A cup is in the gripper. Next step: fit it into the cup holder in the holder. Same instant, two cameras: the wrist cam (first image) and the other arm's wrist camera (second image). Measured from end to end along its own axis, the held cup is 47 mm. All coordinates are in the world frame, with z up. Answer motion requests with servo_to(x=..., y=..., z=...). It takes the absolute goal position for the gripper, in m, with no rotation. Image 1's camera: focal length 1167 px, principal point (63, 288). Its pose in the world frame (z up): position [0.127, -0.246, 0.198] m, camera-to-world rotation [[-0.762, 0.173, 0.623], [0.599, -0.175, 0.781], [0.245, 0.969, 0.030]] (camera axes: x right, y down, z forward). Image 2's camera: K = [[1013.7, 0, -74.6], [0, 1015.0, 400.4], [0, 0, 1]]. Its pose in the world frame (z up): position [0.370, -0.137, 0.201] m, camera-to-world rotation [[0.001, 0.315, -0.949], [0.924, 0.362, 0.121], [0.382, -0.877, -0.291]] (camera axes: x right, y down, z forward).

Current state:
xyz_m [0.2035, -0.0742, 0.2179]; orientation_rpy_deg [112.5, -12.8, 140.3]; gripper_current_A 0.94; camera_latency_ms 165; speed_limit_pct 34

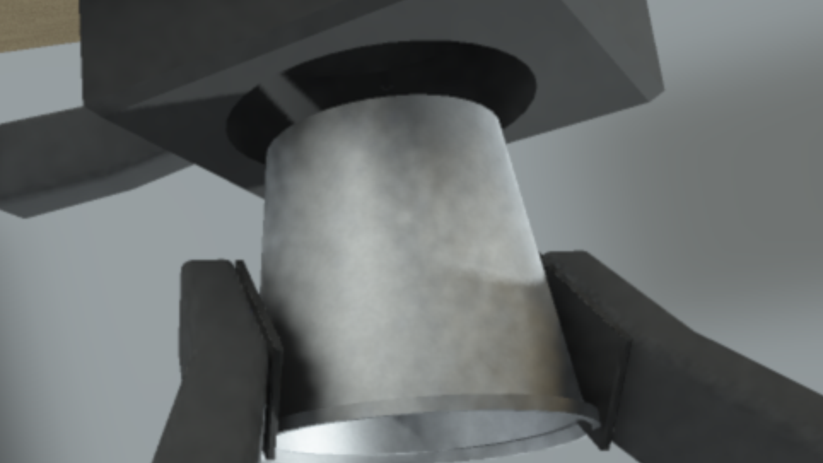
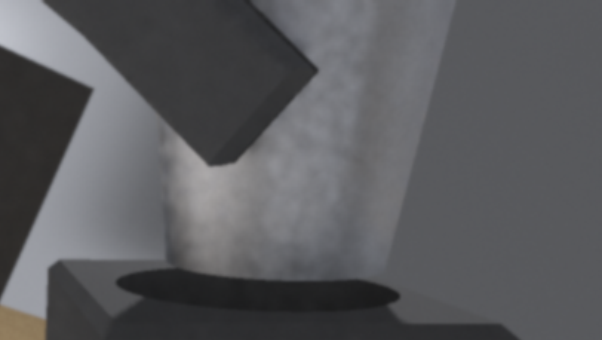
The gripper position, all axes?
[0.2035, -0.0742, 0.2179]
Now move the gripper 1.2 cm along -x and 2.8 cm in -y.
servo_to(x=0.1915, y=-0.1022, z=0.2179)
